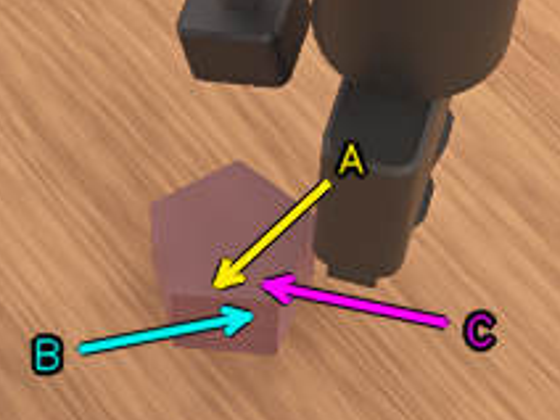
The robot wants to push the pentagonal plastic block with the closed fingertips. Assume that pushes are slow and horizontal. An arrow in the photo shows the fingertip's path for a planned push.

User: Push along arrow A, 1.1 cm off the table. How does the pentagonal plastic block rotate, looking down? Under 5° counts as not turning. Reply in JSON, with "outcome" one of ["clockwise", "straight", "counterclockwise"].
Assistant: {"outcome": "straight"}
